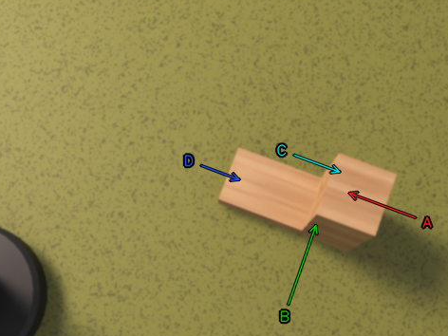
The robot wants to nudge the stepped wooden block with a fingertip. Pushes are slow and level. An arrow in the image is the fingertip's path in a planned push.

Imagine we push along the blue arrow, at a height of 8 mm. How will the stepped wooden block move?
It slides along with almost no turn.

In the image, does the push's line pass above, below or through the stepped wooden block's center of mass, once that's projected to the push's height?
Through it

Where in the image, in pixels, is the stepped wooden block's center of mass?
[323, 202]

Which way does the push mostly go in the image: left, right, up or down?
right
